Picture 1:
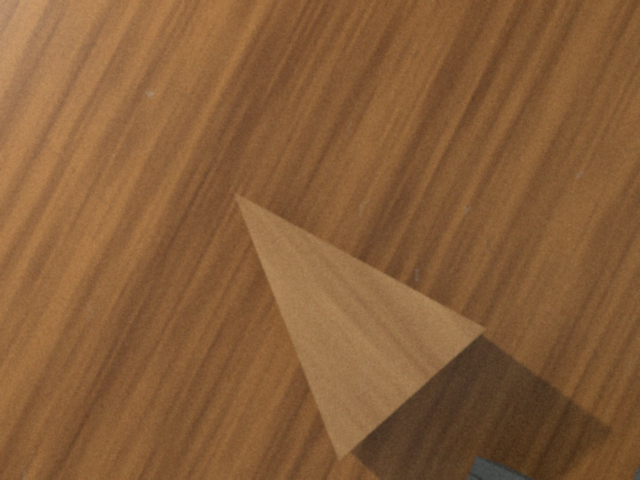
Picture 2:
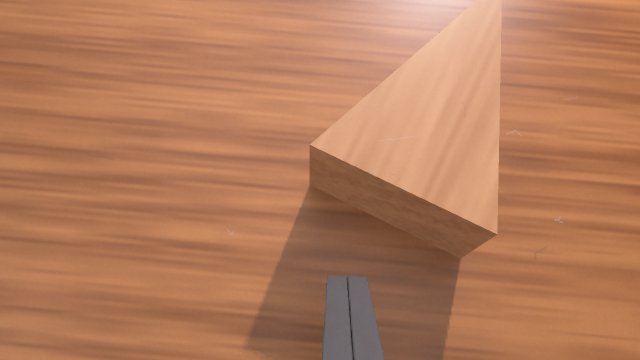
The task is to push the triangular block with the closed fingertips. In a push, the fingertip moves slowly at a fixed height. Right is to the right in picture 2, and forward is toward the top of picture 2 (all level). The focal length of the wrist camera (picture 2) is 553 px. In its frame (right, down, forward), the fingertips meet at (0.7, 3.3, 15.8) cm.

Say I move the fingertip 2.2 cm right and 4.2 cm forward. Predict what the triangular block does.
It slides along with almost no turn.

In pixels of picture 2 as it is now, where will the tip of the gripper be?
(414, 156)

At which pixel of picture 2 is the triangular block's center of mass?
(425, 136)

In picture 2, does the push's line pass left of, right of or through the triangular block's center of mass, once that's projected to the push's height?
Through it
